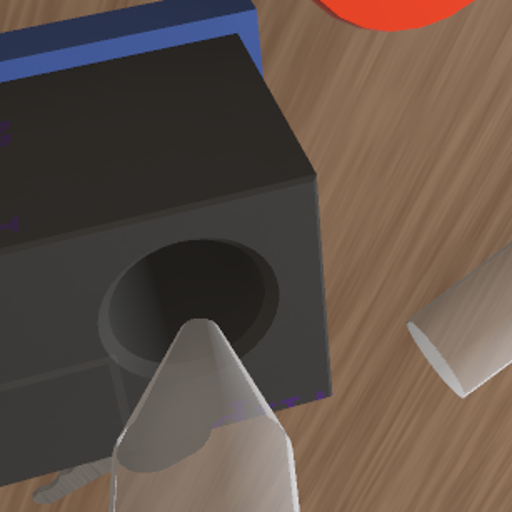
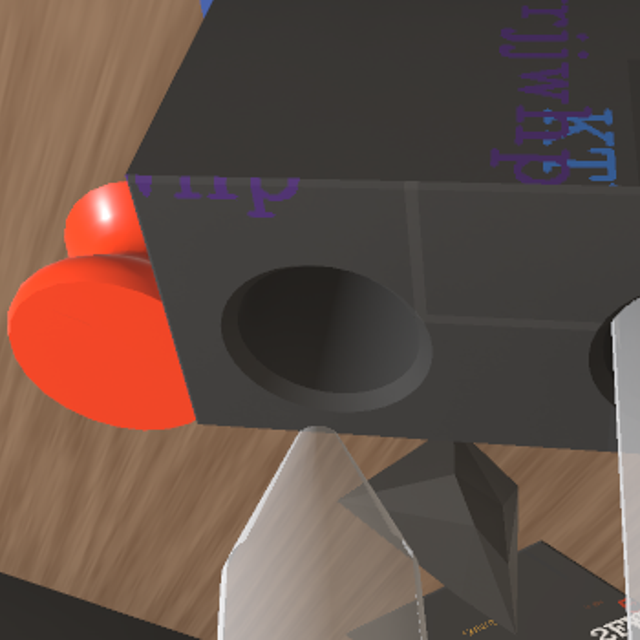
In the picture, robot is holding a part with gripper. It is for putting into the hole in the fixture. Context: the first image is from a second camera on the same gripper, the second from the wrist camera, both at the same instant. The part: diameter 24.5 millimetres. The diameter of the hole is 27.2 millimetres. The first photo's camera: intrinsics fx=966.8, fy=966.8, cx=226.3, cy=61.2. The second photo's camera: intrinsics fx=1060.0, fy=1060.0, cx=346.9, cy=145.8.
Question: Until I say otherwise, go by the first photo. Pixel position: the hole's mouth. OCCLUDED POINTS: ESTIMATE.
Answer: [190, 311]
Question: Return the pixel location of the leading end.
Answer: [199, 331]
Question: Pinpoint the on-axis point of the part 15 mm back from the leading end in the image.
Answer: [201, 414]
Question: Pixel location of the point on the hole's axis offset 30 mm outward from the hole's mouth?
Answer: [233, 456]
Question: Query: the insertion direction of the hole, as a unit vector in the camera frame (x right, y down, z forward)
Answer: [-0.24, -0.46, 0.85]
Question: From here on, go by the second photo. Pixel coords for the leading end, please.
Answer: [317, 440]
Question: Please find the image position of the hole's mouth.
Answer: [325, 343]
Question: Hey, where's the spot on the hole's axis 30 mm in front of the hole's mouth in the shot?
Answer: [283, 526]
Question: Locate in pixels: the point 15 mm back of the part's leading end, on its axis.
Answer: [319, 531]
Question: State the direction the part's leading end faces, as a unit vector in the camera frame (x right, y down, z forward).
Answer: [-0.04, -0.55, 0.83]
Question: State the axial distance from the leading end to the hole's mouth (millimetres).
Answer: 11.9
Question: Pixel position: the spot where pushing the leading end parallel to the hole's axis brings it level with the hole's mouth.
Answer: [331, 374]
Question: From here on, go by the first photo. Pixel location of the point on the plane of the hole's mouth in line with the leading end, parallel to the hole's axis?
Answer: [184, 281]
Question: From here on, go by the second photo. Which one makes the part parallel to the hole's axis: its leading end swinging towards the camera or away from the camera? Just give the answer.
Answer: Towards
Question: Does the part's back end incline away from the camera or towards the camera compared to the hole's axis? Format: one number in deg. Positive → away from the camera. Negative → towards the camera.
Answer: -6.5
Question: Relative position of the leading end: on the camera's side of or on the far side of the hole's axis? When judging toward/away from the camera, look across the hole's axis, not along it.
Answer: Far side
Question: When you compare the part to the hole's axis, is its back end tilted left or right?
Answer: Right
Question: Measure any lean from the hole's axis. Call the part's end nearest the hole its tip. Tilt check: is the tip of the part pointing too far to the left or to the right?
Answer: left
